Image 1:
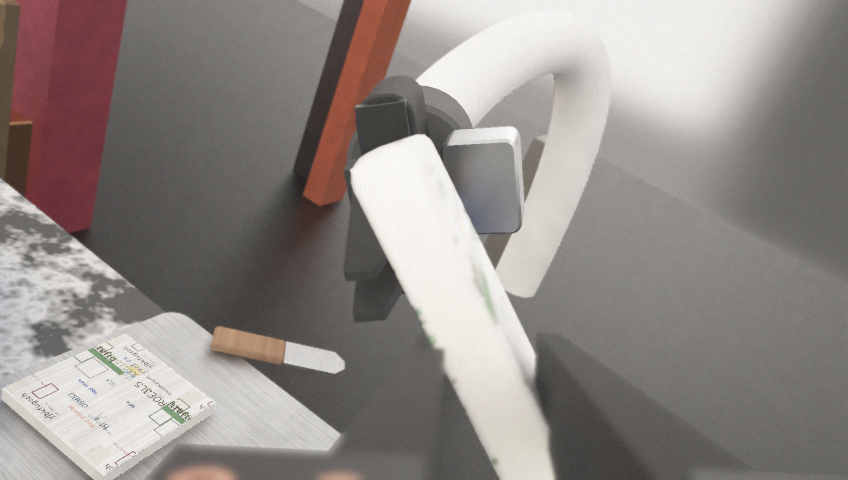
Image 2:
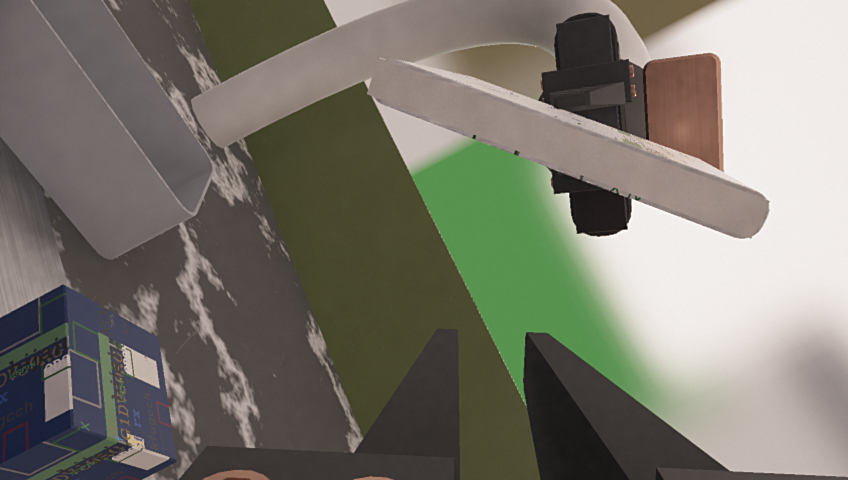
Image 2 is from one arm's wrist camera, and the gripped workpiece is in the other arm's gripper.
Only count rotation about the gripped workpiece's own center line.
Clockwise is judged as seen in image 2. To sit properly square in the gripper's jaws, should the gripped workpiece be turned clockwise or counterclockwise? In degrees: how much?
28° counterclockwise

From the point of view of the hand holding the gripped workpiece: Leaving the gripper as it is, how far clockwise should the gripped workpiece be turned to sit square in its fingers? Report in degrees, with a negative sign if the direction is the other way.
28

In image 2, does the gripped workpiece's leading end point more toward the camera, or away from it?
toward

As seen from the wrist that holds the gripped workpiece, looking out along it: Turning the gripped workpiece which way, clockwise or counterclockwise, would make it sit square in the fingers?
clockwise
